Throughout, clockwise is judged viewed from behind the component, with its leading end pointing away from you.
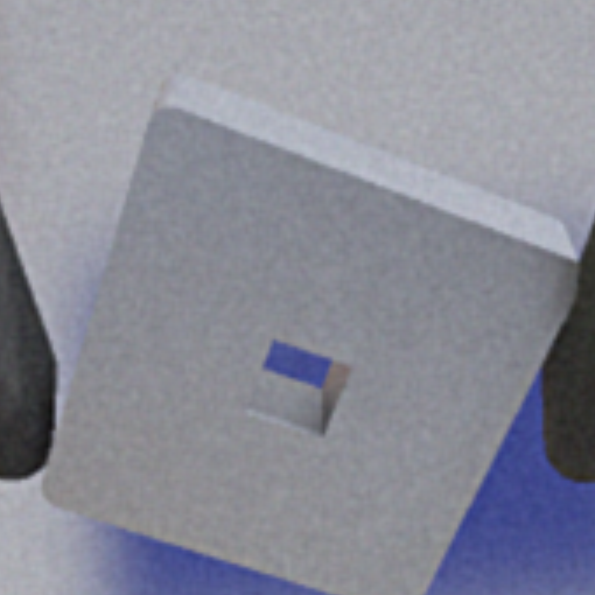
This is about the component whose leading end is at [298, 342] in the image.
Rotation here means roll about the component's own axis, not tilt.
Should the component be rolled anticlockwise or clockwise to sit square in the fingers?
Anticlockwise

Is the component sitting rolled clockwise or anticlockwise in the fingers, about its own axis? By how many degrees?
20 deg clockwise
